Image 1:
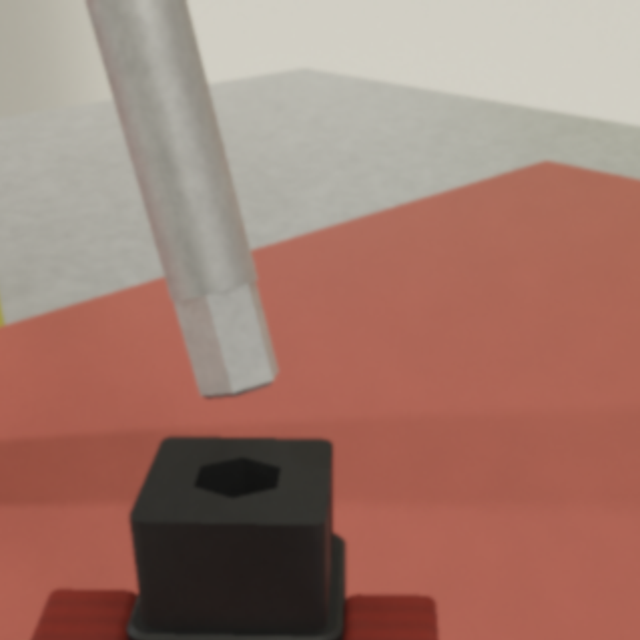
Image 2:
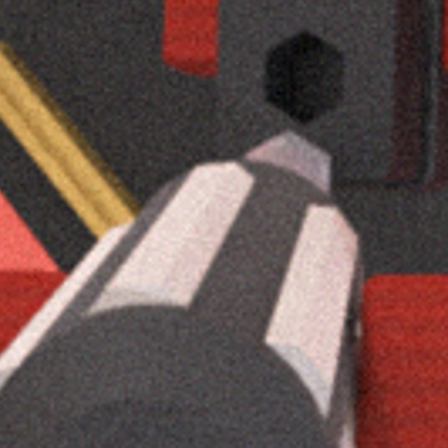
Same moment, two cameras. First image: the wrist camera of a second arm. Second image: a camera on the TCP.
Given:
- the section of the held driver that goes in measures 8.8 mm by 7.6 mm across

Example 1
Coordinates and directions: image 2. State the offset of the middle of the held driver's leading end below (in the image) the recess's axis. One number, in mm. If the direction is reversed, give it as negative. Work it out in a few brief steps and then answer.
Leading end at (288, 176), recess at (304, 77)
Gap along the axis ≈ 5.5 mm
Pushed straight in, it lands at (306, 175)
Its miss has a component of 98.1 px toward the bottom of the picture
Scale that way ≈ 10.49 px/mm
Offset = 98.1 / 10.49 = 9.4 mm
Final answer: 9.4
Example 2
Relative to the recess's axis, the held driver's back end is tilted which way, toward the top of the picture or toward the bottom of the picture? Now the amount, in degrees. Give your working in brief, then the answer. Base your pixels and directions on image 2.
Leading end at (288, 176)
50 mm back along its center line: (229, 312)
If it were straight, that would be at (51, 186)
The difference has a component of 116.4 px toward the bottom of the picture
At about 15.38 px/mm, that's 116.4 / 15.38 = 7.6 mm
Its back end leans asin(7.6 / 50) = 9° that way, so its leading end points toward the top of the picture
Final answer: Down, 9 degrees
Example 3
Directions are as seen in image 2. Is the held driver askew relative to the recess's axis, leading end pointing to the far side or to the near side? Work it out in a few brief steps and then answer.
Leading end at (288, 176)
50 mm back along its center line: (229, 312)
If it were straight, that would be at (51, 186)
The difference has a component of 170.1 px to the near side
At about 14.3 px/mm, that's 170.1 / 14.3 = 11.9 mm
Its back end leans asin(11.9 / 50) = 14° that way, so its leading end points to the far side
Final answer: Far side
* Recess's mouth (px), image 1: (238, 476)
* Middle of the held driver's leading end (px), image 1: (241, 388)
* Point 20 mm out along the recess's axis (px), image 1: (226, 267)
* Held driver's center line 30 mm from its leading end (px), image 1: (153, 65)
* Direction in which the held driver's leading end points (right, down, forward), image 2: [0.00, -0.27, 0.96]
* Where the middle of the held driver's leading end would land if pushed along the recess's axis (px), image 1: (244, 438)
